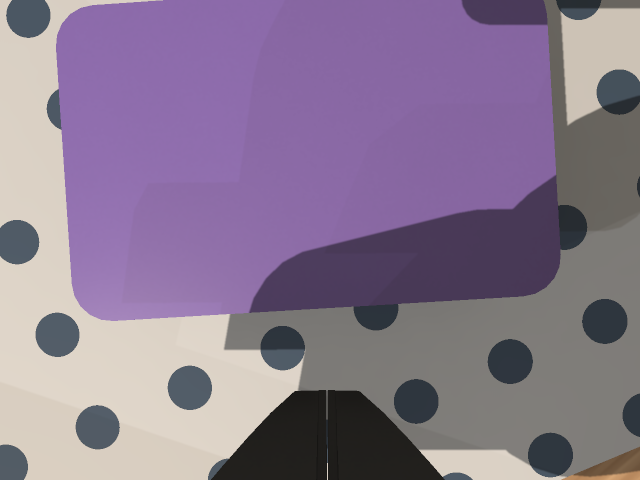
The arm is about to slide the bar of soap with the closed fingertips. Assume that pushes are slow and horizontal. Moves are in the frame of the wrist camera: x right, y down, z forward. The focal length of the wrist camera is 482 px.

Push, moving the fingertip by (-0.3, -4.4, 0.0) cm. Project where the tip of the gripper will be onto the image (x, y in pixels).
(310, 182)

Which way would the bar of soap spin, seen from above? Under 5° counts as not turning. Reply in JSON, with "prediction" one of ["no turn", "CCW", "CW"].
{"prediction": "no turn"}

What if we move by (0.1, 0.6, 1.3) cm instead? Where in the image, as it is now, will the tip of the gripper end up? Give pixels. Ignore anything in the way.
(331, 406)

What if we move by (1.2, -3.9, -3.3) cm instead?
(419, 196)

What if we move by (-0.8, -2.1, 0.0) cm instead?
(286, 295)

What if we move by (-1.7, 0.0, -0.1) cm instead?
(243, 400)
